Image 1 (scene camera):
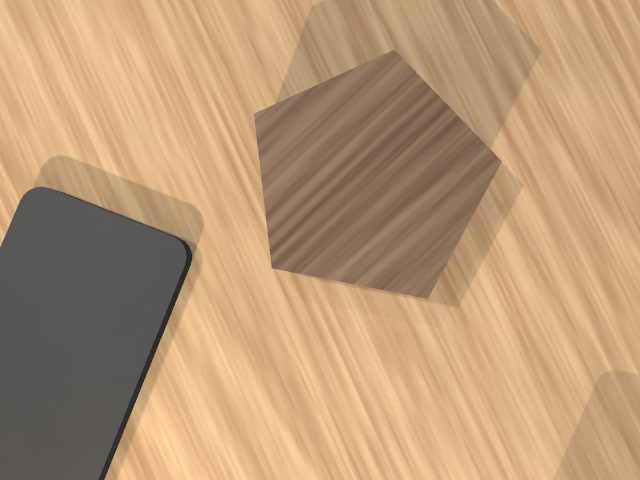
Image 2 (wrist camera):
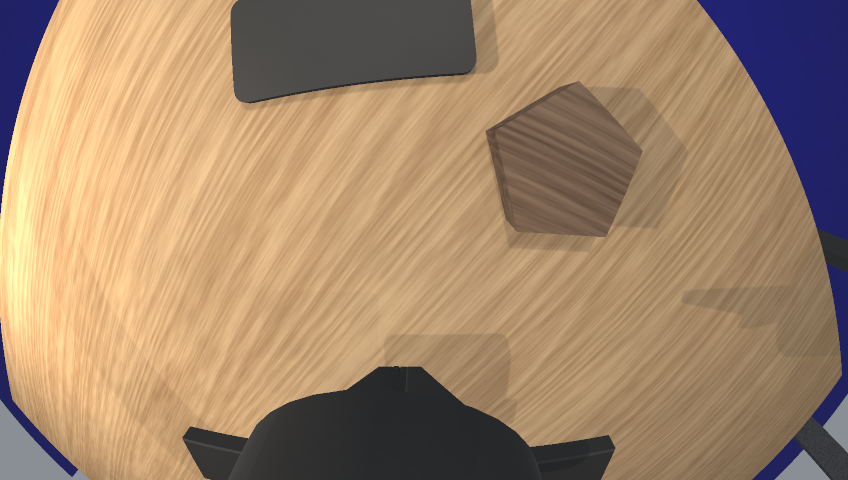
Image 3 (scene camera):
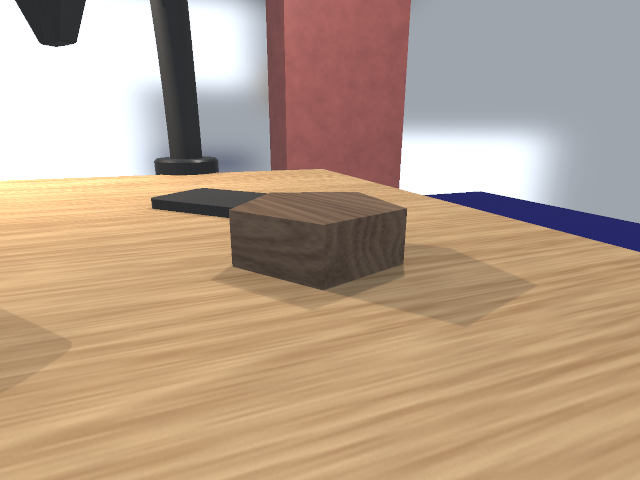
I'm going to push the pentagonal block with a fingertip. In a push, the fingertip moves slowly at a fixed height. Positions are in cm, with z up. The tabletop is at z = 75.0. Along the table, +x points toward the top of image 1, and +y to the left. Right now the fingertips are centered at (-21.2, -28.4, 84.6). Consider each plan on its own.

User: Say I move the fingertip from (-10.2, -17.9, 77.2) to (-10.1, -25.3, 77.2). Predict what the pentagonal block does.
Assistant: It slides, and turns clockwise by about 25° (seen from above).

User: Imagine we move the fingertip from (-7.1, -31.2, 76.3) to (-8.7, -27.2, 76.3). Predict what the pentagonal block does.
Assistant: It slides, and turns counterclockwise by about 10° (seen from above).

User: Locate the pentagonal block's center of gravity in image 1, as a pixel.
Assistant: (366, 184)

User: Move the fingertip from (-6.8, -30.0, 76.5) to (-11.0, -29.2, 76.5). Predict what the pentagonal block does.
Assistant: It slides, and turns clockwise by about 35° (seen from above).

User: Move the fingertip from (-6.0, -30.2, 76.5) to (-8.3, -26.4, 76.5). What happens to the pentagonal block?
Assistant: It slides, and turns counterclockwise by about 20° (seen from above).

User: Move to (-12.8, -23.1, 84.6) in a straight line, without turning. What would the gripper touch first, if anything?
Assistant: Nothing

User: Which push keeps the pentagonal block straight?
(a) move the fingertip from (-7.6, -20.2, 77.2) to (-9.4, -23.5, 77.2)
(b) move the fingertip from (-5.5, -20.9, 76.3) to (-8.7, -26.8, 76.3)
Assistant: (a)

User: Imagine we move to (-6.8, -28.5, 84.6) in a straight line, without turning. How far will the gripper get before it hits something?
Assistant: All the way

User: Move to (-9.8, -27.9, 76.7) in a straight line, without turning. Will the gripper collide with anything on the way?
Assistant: Yes.

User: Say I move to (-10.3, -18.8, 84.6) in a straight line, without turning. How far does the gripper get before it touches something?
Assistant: All the way
